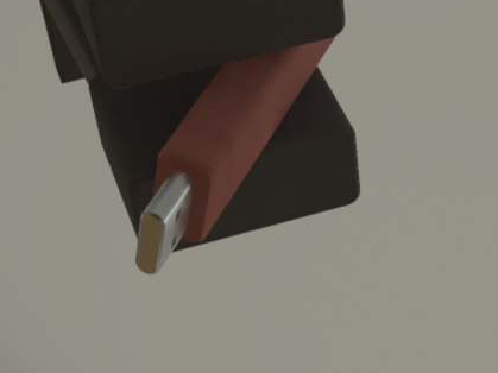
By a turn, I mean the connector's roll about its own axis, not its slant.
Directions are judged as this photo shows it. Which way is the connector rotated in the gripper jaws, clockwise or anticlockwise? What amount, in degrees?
clockwise, 15°
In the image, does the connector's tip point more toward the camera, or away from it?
toward
